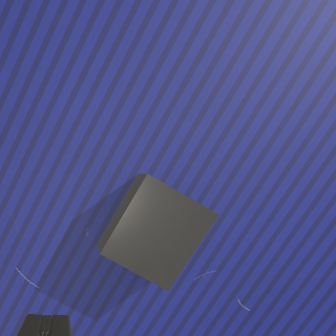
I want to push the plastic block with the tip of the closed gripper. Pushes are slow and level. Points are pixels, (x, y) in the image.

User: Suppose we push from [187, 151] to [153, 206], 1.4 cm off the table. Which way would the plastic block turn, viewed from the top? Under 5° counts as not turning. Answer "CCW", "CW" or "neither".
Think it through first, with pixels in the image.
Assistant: In the image, it goes mostly down.
The center of mass is at [152, 230].
The push's line passes left of the center of mass.
Pushing down, left of the center of mass, turns it counterclockwise.
Answer: CCW
